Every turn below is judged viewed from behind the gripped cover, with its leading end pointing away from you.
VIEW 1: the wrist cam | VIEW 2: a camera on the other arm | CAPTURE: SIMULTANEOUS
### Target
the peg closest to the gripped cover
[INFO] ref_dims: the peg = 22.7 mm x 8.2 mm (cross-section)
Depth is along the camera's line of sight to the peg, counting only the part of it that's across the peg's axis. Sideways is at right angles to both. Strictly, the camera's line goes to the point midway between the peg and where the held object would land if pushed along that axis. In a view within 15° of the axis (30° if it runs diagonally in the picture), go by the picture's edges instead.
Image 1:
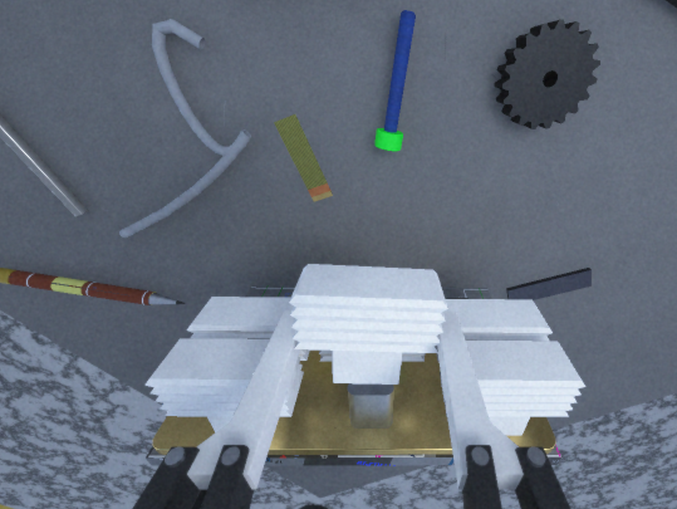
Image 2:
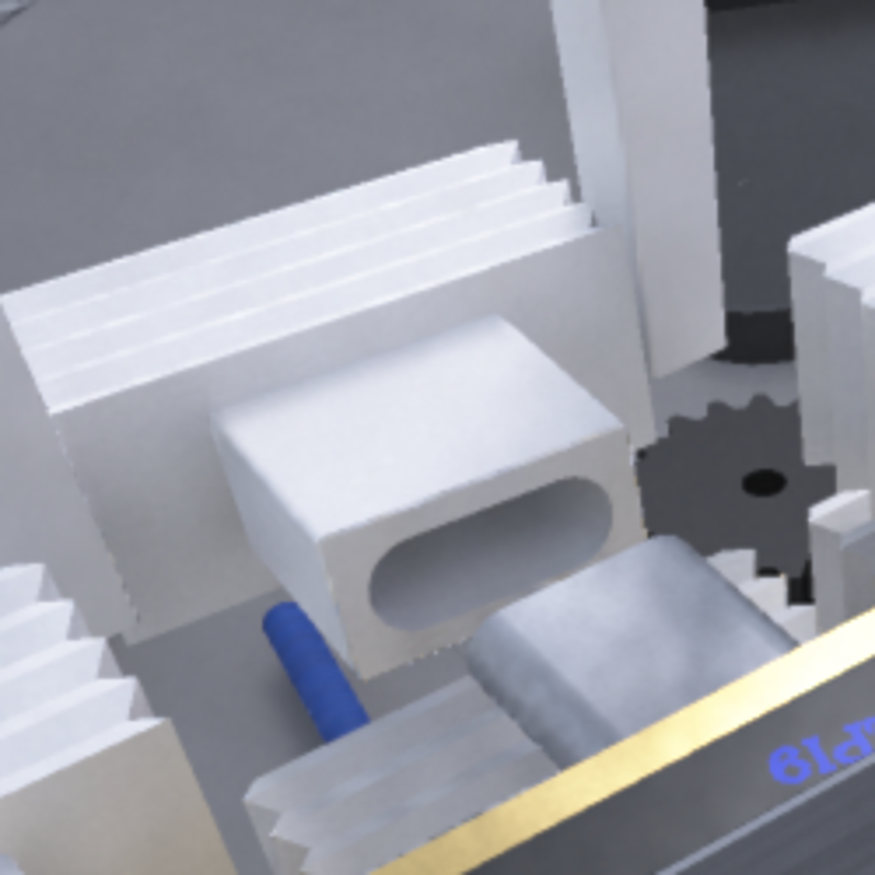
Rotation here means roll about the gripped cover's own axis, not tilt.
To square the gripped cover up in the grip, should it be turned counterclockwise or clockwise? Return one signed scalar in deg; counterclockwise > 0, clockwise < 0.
-2

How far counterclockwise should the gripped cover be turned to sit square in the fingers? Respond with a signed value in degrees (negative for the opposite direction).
-2

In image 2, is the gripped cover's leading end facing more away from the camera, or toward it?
Toward
